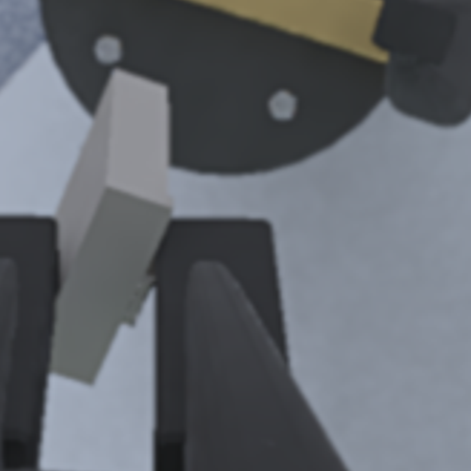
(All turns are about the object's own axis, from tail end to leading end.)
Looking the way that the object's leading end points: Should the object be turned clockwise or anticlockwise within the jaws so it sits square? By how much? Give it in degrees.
21 degrees anticlockwise
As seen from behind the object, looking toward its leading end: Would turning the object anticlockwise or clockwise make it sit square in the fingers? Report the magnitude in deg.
21 degrees anticlockwise
